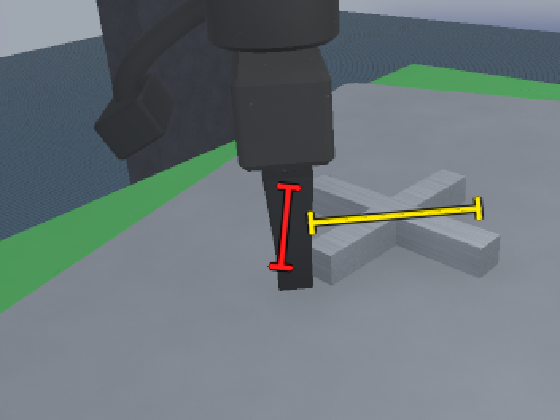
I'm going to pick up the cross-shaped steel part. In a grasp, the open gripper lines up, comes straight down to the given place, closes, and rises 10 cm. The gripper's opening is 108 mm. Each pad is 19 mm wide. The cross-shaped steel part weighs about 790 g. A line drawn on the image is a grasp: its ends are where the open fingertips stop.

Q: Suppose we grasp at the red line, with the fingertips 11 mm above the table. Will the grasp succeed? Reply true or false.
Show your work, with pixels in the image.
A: Open fingertips: (288, 186) and (280, 267)
Way in: clear.
Between the pads: nothing. They close 2 mm to the side of it.
Answer: false
